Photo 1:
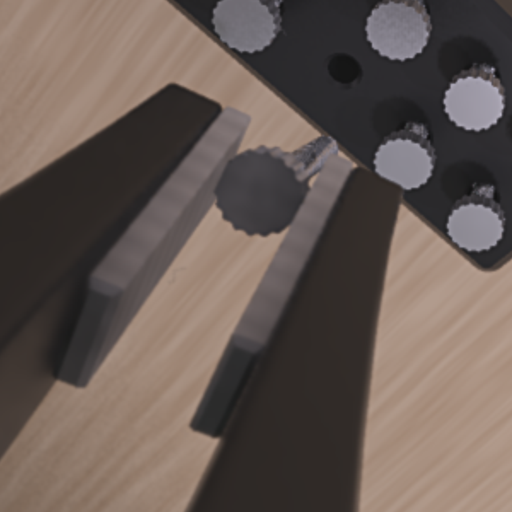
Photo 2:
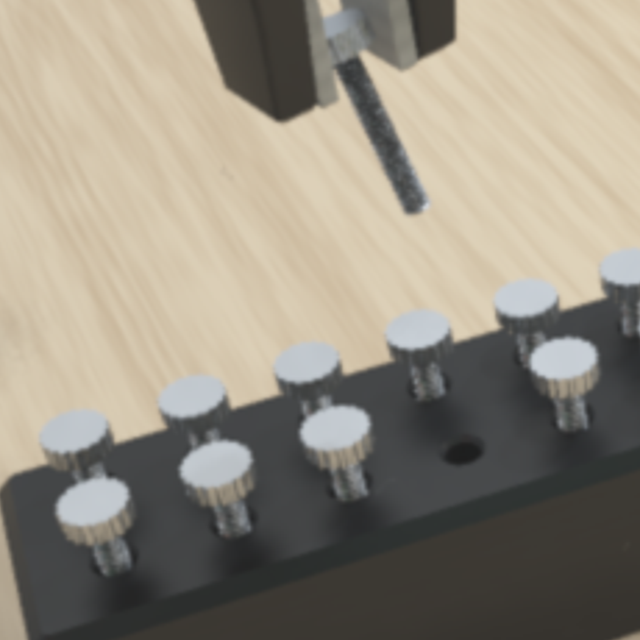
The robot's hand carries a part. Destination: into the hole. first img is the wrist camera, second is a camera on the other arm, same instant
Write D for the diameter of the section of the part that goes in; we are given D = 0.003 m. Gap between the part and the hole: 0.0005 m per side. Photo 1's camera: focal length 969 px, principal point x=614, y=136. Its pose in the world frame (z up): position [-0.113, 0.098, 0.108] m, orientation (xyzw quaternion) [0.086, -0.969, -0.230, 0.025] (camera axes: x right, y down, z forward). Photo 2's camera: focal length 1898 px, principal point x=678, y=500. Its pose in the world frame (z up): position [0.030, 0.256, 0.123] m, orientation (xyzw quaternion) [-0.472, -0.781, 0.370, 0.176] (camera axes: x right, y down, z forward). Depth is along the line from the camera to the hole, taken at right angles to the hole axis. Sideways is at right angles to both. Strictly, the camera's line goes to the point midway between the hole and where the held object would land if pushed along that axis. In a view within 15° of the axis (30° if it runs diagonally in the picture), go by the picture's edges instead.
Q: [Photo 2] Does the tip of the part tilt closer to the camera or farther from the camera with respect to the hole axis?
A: Closer
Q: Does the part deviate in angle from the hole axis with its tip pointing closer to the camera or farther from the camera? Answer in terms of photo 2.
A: Closer
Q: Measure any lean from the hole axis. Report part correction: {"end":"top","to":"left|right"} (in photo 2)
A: {"end":"top","to":"right"}
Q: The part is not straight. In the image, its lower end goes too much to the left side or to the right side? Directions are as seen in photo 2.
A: right
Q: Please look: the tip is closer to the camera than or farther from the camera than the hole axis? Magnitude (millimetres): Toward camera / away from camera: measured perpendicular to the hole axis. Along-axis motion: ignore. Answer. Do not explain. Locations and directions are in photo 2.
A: Farther, 5.7 mm
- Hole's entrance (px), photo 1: x=342, y=71
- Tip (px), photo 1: x=324, y=149
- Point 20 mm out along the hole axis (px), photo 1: x=297, y=143
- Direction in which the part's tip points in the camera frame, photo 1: [-0.03, -0.17, 0.99]
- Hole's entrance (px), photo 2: x=462, y=449
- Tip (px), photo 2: x=418, y=208
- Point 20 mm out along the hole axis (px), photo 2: x=432, y=296
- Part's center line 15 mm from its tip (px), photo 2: x=352, y=73
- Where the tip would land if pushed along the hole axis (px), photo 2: x=458, y=416
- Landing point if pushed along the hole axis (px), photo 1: x=379, y=51
